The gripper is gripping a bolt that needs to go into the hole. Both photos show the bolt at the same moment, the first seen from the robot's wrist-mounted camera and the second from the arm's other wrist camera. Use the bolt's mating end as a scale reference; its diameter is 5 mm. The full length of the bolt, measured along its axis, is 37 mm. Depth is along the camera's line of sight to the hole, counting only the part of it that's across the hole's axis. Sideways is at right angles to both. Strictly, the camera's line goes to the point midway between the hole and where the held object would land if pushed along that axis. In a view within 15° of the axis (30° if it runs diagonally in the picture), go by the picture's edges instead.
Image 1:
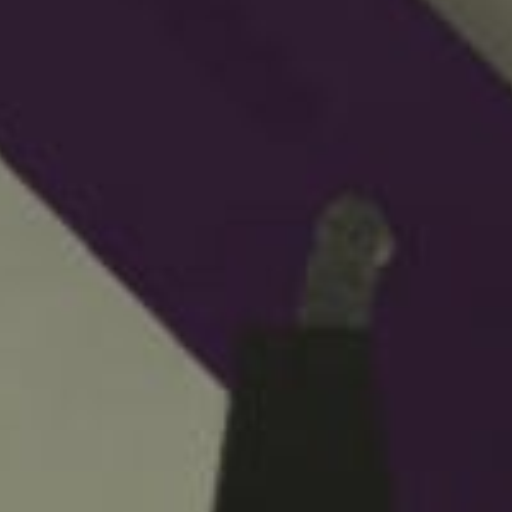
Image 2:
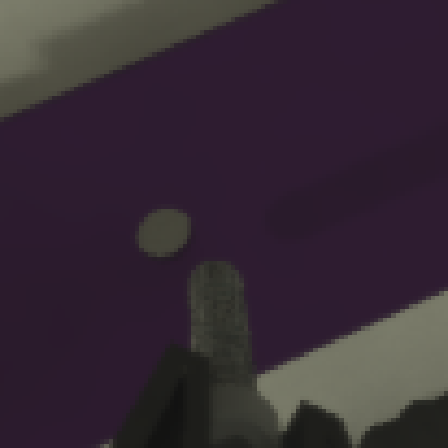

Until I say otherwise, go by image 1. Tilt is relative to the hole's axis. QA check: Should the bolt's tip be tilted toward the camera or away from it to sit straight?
The tip should be tilted 9° away from the camera.

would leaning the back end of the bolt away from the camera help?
no

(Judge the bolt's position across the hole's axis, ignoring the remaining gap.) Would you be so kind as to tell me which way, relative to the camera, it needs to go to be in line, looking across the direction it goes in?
Away from the camera

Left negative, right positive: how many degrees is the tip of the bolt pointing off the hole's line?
-7°
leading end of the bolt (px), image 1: (352, 224)
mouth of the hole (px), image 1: (358, 243)
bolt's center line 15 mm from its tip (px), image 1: (333, 314)
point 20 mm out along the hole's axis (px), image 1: (324, 311)
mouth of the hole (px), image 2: (165, 235)
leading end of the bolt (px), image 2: (215, 284)
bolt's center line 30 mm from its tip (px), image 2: (229, 422)
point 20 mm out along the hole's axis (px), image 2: (214, 322)
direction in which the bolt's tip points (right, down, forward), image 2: [-0.04, -0.21, 0.98]
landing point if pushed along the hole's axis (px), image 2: (196, 251)
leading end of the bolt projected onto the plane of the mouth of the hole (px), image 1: (364, 201)
